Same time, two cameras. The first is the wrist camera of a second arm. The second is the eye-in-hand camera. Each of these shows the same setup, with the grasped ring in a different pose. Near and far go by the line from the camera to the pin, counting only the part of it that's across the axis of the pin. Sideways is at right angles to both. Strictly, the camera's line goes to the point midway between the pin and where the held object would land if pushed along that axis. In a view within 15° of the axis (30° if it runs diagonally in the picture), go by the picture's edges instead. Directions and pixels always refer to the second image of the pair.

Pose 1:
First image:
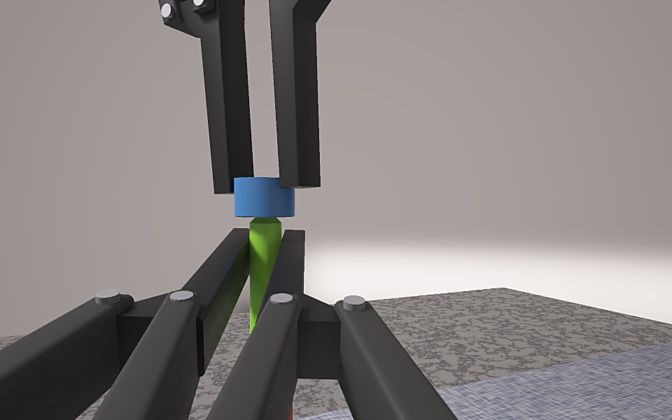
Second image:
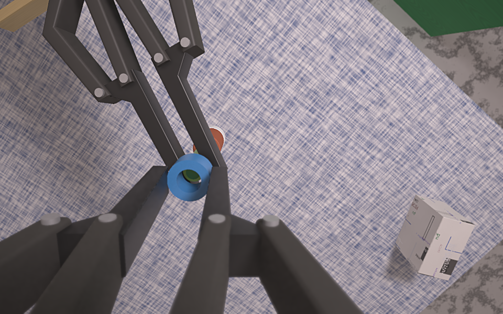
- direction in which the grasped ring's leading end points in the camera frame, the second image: [0.01, -0.26, 0.97]

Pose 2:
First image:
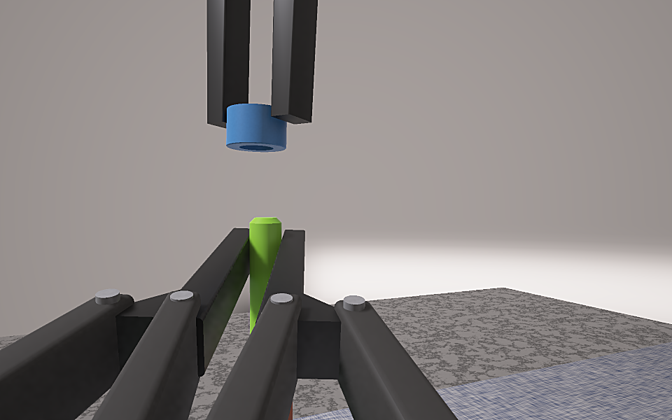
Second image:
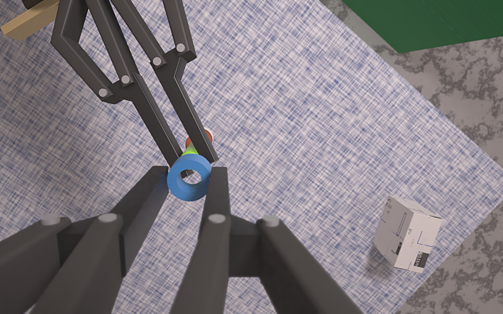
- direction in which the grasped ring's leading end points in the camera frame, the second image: [-0.05, -0.25, 0.97]

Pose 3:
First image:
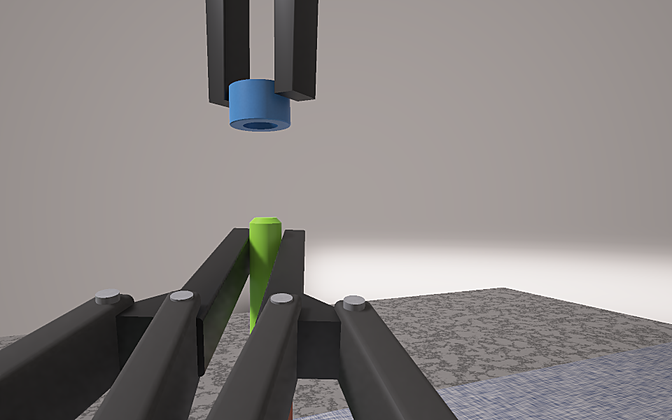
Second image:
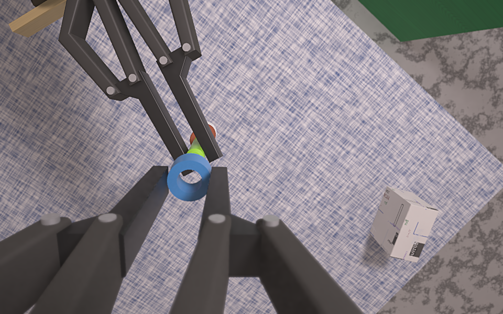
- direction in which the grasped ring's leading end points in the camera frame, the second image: [-0.10, -0.28, 0.96]

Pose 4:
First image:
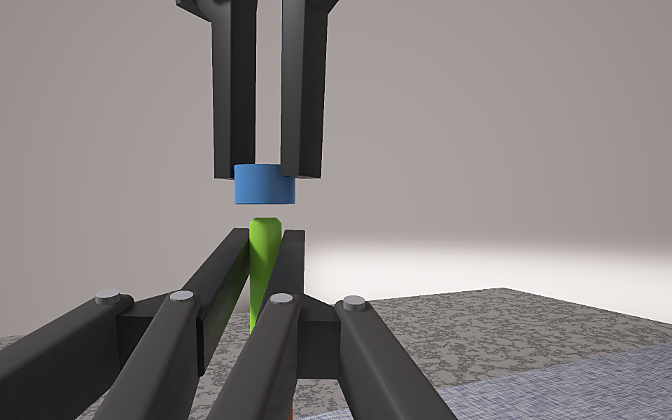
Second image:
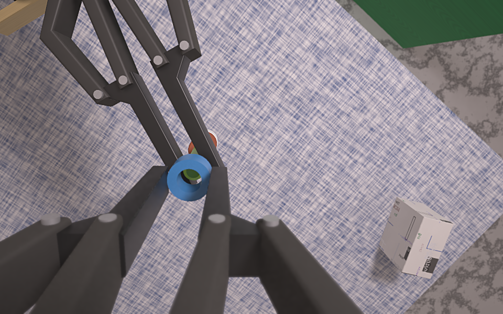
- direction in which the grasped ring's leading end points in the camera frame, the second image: [-0.05, -0.23, 0.97]

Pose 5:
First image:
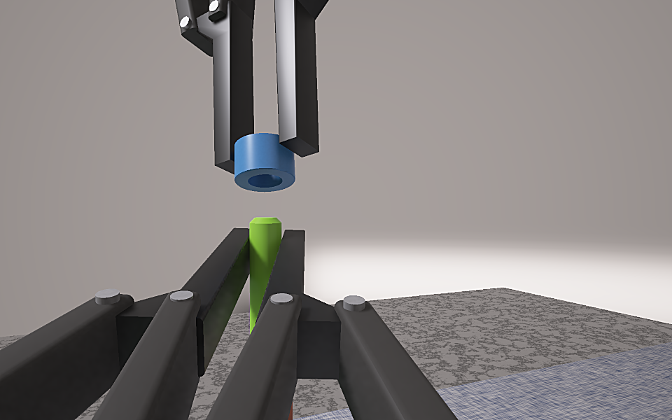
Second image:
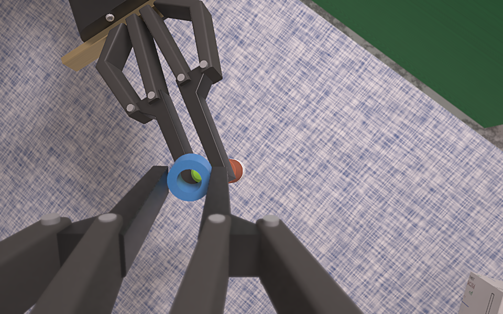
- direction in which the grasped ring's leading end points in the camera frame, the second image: [-0.05, -0.25, 0.97]

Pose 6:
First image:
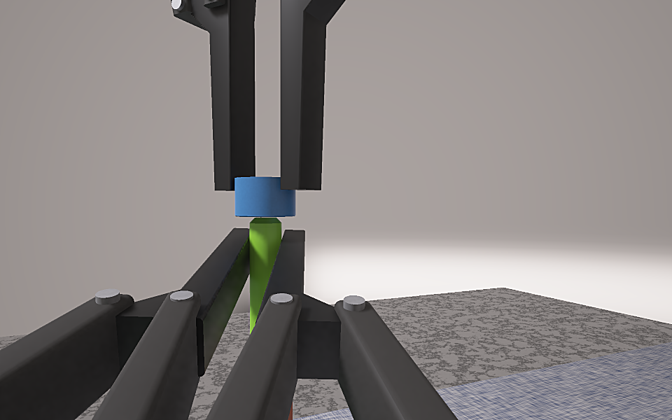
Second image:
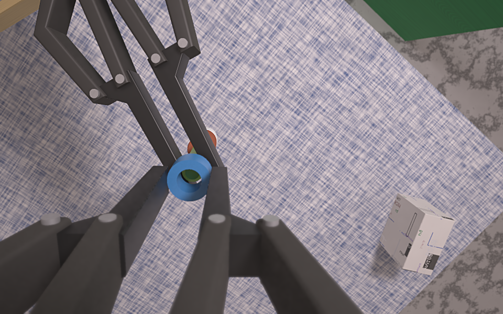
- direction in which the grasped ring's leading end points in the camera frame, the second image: [-0.05, -0.25, 0.97]
